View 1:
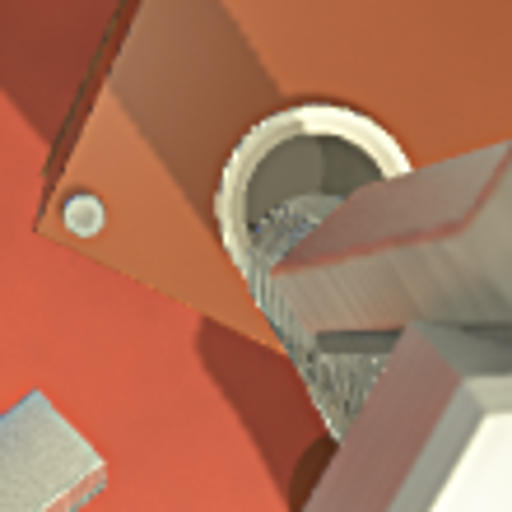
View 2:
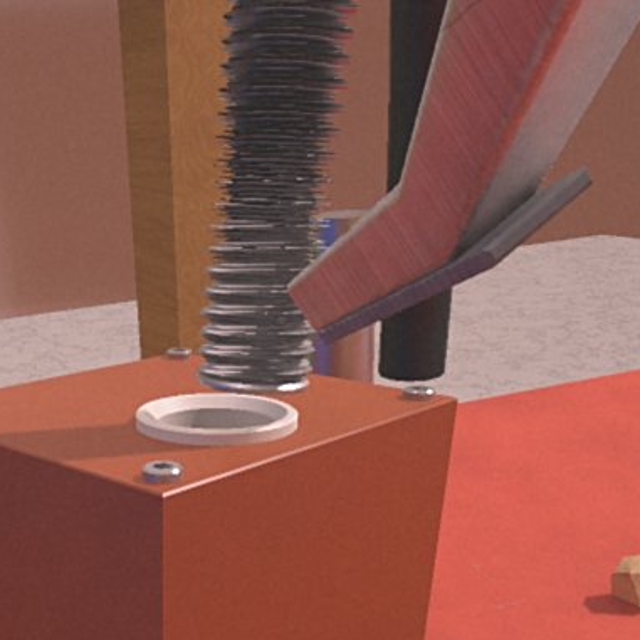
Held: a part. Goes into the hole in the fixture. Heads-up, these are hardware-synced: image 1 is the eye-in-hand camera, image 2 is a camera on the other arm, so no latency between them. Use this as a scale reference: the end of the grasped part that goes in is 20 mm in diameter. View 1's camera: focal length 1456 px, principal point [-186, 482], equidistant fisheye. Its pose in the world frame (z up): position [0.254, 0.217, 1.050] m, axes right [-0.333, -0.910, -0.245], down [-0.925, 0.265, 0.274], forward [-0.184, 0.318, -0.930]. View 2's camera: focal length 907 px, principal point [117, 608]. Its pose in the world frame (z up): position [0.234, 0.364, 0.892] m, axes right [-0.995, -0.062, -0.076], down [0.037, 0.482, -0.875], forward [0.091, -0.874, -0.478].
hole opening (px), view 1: [320, 209]
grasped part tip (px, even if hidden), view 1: [313, 262]
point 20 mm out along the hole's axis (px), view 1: [345, 229]
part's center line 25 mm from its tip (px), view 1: [352, 307]
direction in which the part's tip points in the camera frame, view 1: [0.14, -0.36, 0.92]
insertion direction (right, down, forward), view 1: [0.18, -0.31, 0.94]
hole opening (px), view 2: [216, 410]
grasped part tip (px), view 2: [251, 384]
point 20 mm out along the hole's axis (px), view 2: [219, 293]
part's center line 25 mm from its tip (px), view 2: [267, 227]
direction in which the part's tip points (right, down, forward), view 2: [-0.04, 0.91, 0.42]
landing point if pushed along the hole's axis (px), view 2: [250, 415]
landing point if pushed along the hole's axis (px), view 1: [307, 256]
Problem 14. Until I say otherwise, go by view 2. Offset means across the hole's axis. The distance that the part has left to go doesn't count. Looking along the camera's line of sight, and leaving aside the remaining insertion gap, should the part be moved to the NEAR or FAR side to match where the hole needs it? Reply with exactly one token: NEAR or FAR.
FAR
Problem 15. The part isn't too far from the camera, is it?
No, it isn't.
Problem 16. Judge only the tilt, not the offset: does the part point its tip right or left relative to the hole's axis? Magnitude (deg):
3.4° left
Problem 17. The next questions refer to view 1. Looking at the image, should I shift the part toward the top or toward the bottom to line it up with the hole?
Shift it toward the top of the image.
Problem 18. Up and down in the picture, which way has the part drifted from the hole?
Down
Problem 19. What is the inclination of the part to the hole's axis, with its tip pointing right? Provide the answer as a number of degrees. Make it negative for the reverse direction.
-2.2
